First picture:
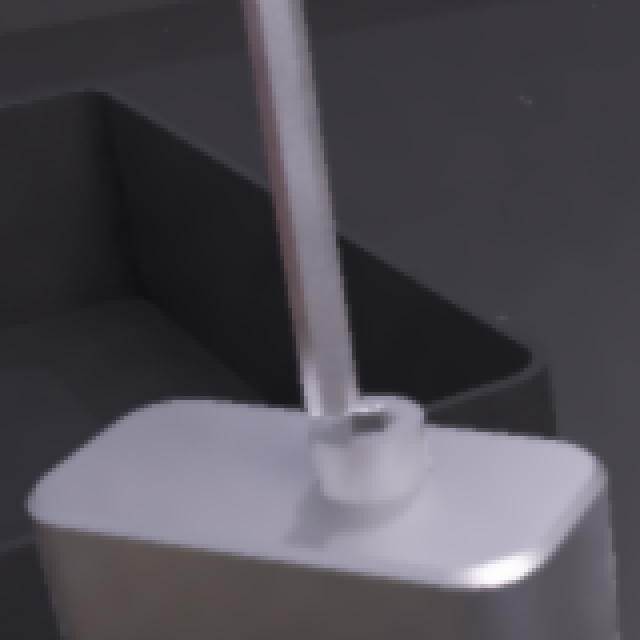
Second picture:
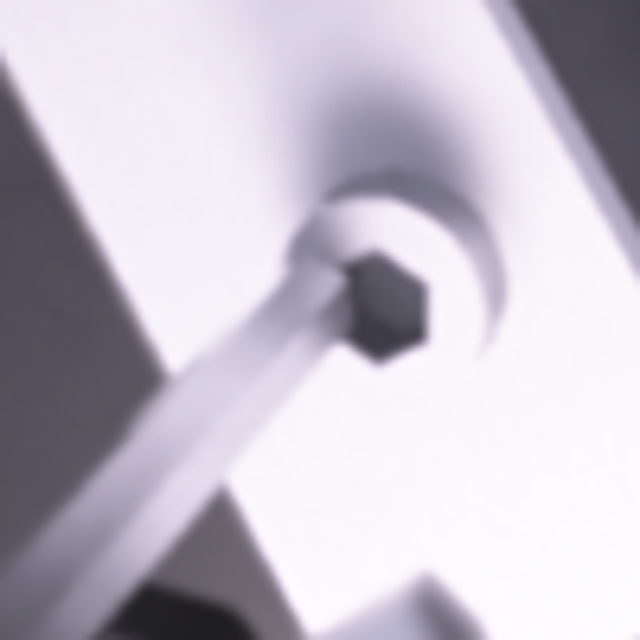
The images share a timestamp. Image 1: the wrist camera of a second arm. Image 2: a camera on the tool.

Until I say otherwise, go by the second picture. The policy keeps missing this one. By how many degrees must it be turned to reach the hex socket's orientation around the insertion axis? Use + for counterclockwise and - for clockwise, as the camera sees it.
-6°
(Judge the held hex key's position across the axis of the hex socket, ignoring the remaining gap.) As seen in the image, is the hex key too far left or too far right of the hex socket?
Too far left
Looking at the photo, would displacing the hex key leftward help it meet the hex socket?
No
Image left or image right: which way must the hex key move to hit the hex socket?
Image right
